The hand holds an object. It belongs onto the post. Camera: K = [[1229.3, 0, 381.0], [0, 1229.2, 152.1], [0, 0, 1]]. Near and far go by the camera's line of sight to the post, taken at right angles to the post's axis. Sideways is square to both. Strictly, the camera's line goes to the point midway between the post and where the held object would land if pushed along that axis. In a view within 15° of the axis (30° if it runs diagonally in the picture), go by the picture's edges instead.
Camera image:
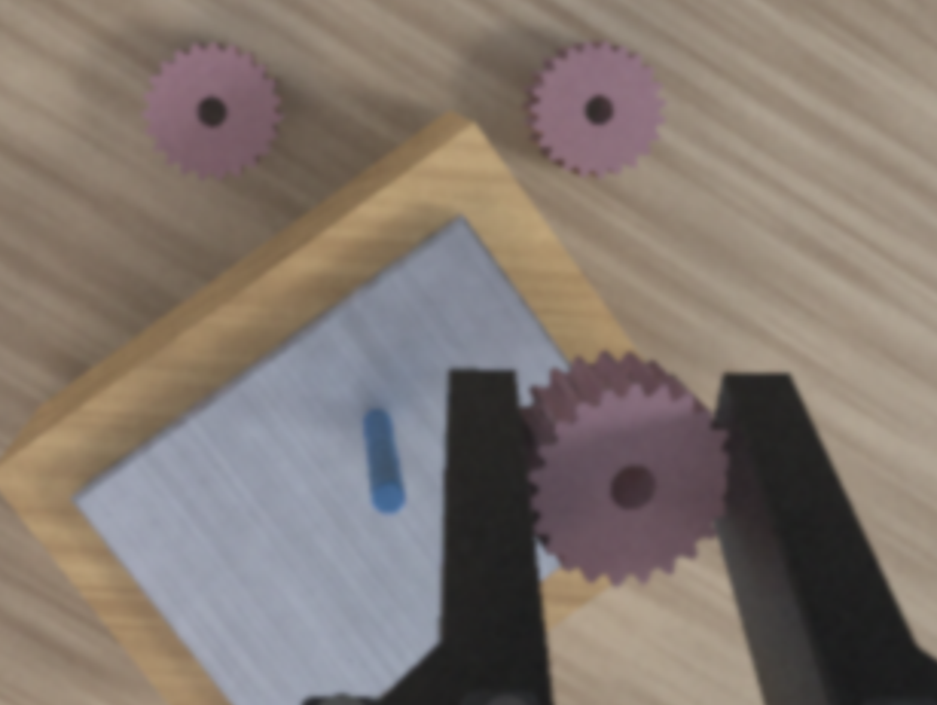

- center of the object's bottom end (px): [601, 446]
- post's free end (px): [388, 498]
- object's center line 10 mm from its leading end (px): [628, 481]
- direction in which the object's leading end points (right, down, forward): [-0.16, -0.20, 0.97]
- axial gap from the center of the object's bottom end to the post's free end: 11.0 mm
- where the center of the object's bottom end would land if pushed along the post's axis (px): [584, 421]
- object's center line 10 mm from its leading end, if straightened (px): [620, 472]
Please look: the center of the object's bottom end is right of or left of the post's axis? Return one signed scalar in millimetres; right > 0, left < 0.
29.5
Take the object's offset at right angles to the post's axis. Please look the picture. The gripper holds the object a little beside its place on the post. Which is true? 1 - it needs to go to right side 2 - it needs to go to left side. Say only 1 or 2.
2
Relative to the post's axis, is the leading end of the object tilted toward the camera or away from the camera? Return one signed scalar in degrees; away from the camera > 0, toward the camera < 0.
-8
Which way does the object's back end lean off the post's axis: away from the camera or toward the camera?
away
